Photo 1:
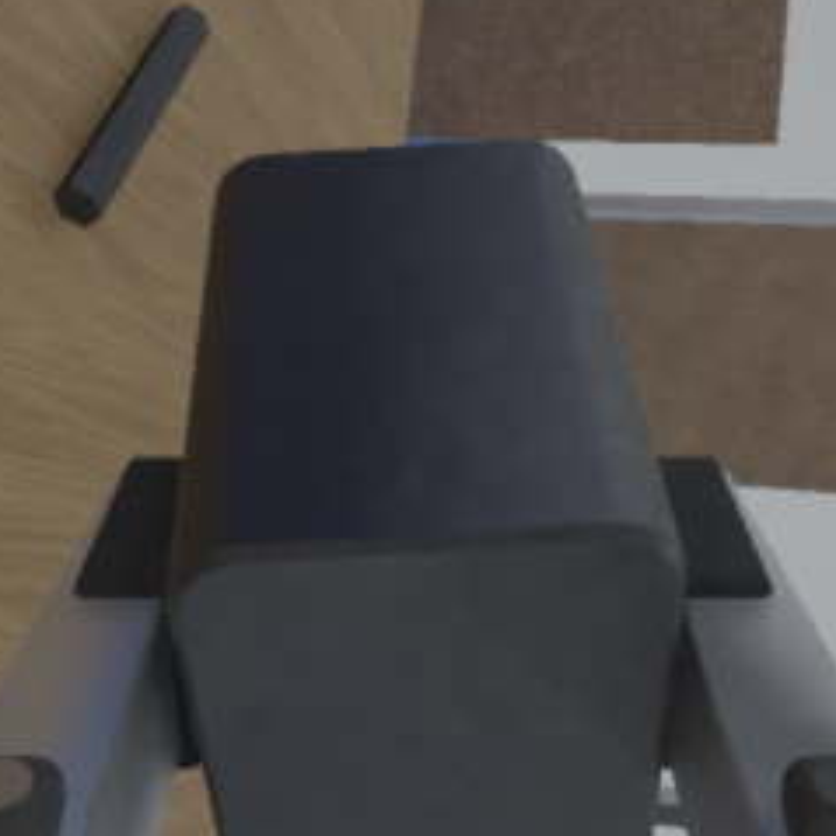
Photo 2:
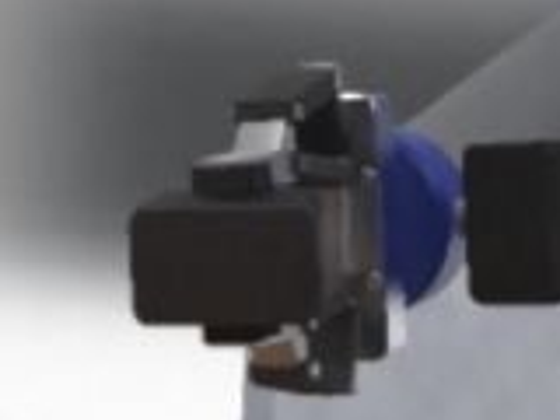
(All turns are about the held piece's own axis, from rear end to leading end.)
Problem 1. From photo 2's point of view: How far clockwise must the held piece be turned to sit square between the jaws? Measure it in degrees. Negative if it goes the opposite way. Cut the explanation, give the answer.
-2
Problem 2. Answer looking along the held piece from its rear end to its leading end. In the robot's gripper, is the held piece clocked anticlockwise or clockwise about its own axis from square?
Anticlockwise
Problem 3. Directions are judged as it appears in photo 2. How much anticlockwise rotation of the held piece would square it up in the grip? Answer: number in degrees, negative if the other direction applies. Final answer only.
2
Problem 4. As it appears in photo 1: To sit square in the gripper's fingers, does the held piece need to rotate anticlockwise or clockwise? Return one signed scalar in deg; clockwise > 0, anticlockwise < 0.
2
